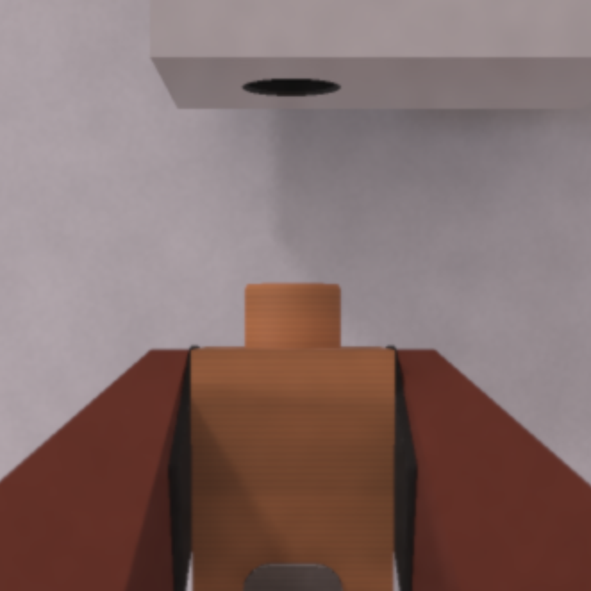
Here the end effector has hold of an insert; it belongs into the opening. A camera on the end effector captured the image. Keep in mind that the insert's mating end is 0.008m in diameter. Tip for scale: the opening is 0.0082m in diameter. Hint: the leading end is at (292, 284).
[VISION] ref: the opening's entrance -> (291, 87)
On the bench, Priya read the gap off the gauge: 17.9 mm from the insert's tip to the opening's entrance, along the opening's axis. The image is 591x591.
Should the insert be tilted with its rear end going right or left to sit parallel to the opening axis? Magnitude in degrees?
0 degrees
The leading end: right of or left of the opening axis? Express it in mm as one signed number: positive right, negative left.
0
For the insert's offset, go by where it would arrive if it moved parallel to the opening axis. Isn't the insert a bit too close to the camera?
Yes
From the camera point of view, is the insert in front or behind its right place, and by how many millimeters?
In front, 10 mm
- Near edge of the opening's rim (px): (291, 79)
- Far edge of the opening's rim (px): (291, 95)
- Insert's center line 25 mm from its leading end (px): (292, 583)
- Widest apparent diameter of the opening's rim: 91 px
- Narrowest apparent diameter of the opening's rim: 17 px
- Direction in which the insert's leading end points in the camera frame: [0.00, -1.00, -0.06]
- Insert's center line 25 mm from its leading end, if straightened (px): (292, 583)
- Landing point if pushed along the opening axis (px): (292, 65)
